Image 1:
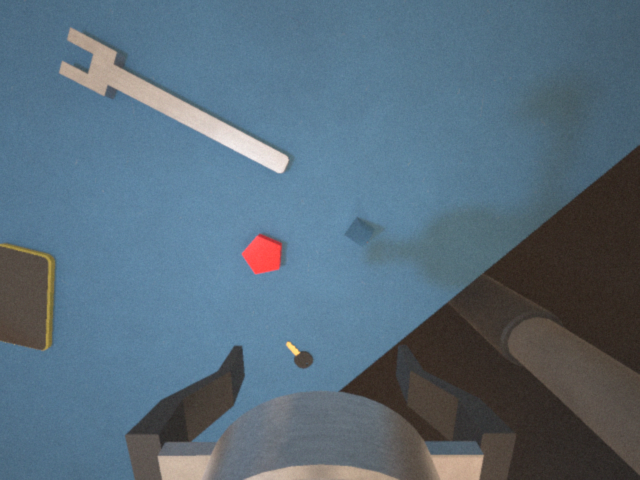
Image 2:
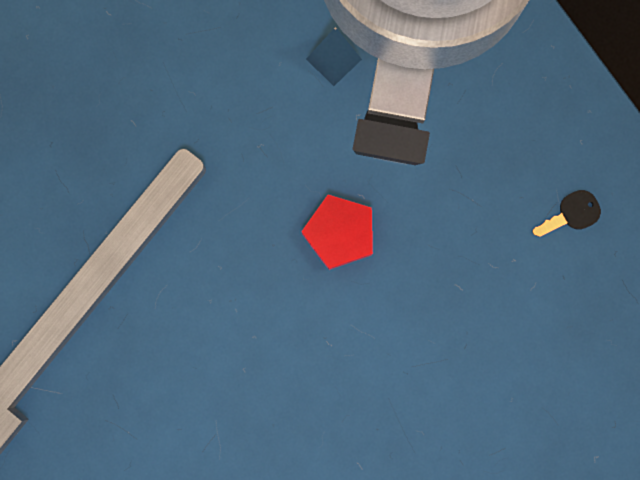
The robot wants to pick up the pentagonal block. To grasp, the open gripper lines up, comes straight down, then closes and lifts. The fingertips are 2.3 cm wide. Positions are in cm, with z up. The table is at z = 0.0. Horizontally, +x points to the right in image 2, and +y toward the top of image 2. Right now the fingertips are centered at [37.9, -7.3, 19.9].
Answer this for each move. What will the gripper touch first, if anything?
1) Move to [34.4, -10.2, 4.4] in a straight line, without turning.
Nothing
